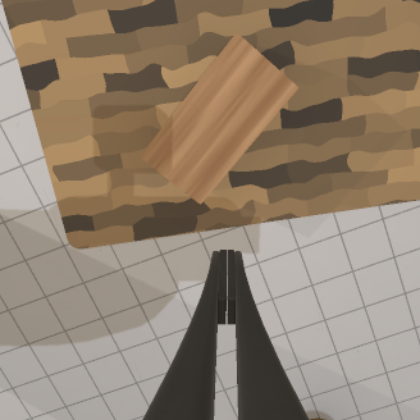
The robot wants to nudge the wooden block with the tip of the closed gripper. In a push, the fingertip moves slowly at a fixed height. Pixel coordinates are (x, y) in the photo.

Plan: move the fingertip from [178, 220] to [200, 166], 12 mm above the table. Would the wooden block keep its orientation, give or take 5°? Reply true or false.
true
